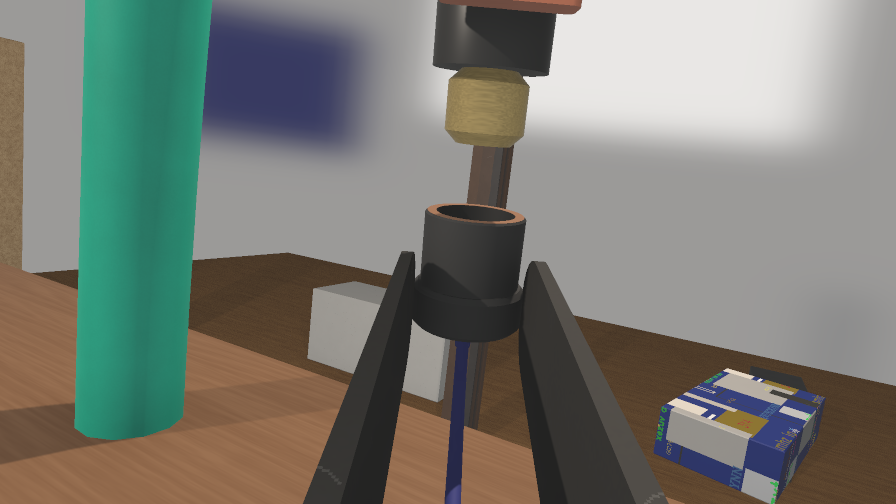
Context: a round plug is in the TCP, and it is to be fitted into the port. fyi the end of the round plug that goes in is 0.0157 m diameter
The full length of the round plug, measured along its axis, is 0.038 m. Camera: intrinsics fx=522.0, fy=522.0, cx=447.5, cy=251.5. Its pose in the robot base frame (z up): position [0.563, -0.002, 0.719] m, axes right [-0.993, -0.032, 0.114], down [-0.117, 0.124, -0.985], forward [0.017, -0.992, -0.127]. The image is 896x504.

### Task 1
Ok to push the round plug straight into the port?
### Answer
Yes. It's lined up and straight, so push it straight in.
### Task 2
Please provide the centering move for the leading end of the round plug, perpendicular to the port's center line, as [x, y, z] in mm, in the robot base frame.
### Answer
[0.0, 0.0, 0.0]
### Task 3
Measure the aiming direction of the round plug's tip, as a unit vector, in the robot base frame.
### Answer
[-0.02, -0.14, -0.99]
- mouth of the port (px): [475, 212]
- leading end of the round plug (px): [482, 144]
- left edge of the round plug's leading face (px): [455, 141]
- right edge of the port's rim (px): [515, 216]
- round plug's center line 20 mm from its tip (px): [493, 37]
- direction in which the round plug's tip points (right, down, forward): [-0.09, 0.96, 0.26]
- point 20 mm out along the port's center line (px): [486, 112]
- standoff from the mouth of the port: 13.9 mm
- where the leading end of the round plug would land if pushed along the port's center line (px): [475, 212]
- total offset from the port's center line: 0.0 mm
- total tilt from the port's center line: 0 degrees
